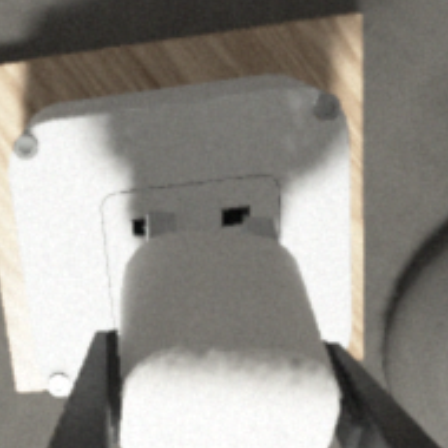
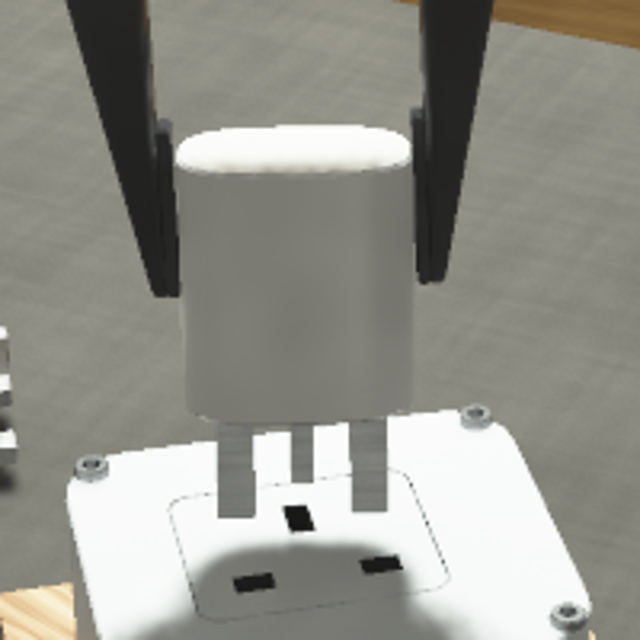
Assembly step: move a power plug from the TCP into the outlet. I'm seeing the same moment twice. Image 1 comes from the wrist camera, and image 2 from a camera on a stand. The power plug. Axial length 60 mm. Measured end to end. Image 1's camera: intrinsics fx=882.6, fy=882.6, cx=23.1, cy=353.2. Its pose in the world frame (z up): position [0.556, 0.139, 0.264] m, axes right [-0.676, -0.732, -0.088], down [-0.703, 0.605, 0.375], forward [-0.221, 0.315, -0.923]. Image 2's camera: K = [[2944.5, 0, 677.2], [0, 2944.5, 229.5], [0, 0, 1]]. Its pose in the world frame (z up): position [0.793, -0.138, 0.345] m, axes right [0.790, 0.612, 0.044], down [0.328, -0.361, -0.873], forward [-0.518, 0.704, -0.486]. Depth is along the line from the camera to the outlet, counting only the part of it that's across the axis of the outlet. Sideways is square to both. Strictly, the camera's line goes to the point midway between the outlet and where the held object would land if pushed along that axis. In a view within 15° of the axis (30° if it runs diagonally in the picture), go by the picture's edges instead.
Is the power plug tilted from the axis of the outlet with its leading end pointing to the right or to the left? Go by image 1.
right
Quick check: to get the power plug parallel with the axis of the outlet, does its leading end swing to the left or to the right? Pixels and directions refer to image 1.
left
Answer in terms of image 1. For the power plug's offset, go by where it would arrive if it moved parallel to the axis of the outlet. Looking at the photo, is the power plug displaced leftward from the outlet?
No
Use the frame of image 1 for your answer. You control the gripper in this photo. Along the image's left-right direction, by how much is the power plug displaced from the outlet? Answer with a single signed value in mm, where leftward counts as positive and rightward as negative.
-2.2 mm
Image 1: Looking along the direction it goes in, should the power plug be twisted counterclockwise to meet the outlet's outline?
Yes.
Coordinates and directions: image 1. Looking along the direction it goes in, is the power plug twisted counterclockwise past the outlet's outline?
No.
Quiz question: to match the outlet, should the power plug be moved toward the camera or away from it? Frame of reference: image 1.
Away from it
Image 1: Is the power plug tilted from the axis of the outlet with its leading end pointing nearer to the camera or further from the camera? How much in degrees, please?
12° nearer
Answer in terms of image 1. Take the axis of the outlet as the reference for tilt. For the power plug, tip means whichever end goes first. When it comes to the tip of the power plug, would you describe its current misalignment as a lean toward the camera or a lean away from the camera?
Toward
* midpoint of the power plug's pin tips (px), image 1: (202, 257)
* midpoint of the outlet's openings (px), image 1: (193, 258)
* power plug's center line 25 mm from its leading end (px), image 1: (211, 315)
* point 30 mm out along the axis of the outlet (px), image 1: (205, 296)
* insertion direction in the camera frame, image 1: [0.09, -0.37, 0.92]
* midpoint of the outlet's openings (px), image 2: (307, 542)
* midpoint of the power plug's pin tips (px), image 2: (302, 492)
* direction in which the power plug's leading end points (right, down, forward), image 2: [-0.01, 0.96, 0.27]
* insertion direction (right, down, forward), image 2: [-0.04, 0.87, 0.49]
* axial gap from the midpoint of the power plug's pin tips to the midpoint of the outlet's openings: 13.3 mm
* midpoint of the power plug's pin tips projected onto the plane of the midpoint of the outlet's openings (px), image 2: (304, 556)
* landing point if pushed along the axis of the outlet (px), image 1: (197, 242)
